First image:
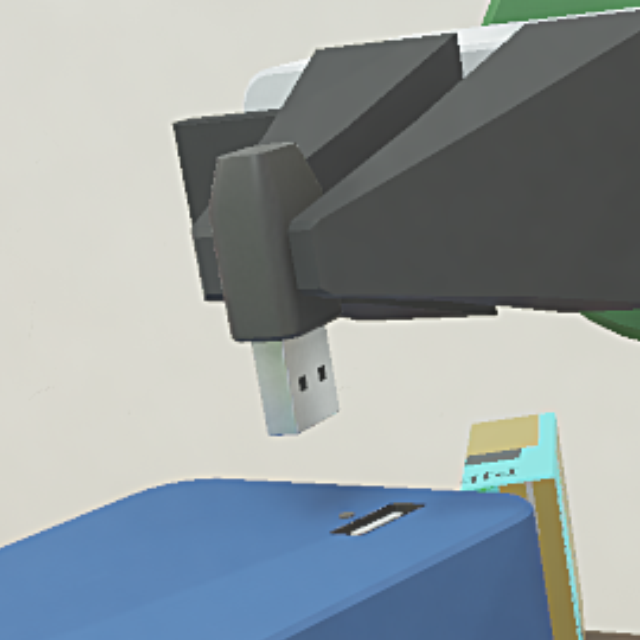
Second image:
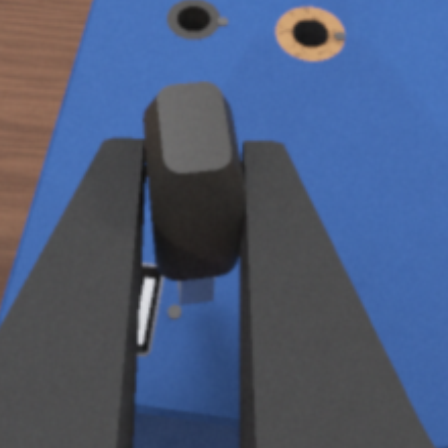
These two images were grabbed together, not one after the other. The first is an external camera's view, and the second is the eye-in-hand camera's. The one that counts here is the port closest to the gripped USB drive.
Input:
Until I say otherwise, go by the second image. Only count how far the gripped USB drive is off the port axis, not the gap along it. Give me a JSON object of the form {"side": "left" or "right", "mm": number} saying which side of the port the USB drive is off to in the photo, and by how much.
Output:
{"side": "right", "mm": 7.6}
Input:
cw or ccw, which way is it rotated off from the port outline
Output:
ccw
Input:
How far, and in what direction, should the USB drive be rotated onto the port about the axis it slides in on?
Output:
15 degrees clockwise
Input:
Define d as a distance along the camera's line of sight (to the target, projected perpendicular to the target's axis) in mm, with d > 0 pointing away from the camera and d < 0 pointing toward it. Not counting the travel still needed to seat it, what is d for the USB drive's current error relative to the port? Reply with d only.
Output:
1.1
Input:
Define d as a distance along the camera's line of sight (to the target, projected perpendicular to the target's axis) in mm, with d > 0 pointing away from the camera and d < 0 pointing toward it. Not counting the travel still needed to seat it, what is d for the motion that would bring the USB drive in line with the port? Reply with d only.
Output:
-1.1
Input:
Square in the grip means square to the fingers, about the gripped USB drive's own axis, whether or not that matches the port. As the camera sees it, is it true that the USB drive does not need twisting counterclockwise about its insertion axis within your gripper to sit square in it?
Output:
Yes
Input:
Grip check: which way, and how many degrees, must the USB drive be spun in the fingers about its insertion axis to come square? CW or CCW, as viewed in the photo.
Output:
CW 8°
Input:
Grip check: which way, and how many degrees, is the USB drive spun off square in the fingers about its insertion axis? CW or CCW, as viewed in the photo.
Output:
CCW 8°
